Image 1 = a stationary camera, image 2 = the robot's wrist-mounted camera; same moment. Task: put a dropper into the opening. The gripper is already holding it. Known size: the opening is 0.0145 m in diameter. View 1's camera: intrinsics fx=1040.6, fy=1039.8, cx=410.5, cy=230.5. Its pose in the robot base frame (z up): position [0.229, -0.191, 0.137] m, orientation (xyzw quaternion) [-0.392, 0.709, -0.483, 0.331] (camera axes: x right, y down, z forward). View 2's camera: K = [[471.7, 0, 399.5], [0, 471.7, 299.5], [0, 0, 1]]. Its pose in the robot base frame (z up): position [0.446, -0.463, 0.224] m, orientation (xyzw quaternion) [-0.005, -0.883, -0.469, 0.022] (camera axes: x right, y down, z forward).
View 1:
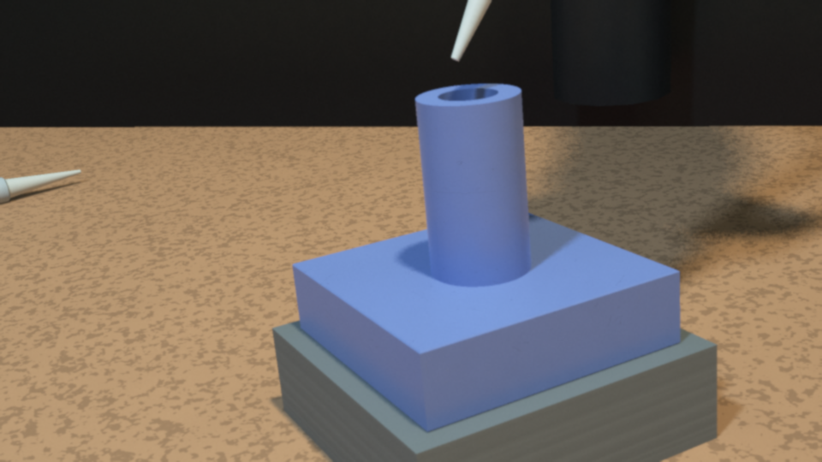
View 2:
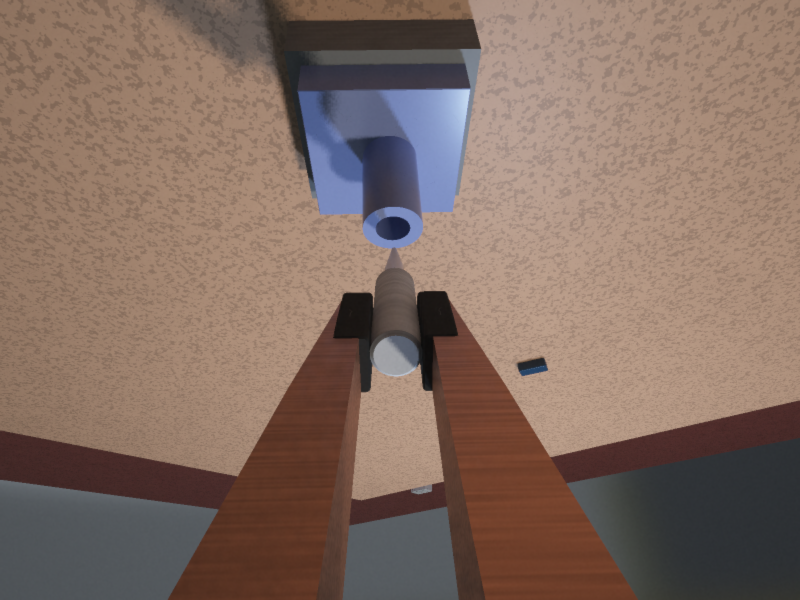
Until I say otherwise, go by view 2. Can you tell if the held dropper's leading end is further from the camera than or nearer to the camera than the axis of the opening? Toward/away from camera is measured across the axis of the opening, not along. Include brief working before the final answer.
View 2: leading end at (394,249), opening at (392,228)
View 1: leading end at (455,59), opening at (468,94)
Let g be the gap along the axis, d the offset away from view 2's camera, and s the offset to the right in view 2
s ≈ 0.1 mm
In view 2 it looks 8.5 mm out along the axis: 0.74 g + 0.68 d = 8.5
In view 1 it looks 8.4 mm out along the axis: 0.98 g - 0.1 d - 0.16 s = 8.4
Solving: g = 8.9 mm, d = 2.8 mm
Answer: further

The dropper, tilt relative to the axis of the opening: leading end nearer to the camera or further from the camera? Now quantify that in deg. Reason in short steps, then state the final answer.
If it were straight, the dropper would be seen about 50° from end-on
It's seen about 17° from end-on
Its tail end leans 50 - 17 = 33° nearer to the camera, so its leading end points further from the camera
Answer: further, 33°

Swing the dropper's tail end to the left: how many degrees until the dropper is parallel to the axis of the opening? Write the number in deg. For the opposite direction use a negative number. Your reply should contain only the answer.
-1

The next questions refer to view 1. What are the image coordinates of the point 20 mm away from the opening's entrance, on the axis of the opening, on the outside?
(461,9)

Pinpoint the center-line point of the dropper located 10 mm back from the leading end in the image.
(471,19)

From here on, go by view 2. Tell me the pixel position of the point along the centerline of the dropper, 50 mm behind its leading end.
(395,296)

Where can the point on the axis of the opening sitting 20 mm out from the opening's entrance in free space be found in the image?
(394,266)

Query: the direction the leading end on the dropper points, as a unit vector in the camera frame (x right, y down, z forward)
[-0.02, -0.39, 0.92]

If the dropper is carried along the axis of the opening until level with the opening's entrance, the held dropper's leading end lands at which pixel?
(393,233)

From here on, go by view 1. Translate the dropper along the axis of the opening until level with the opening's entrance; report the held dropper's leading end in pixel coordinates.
(457,96)

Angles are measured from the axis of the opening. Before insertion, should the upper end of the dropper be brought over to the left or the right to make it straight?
left

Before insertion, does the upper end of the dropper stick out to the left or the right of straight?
right
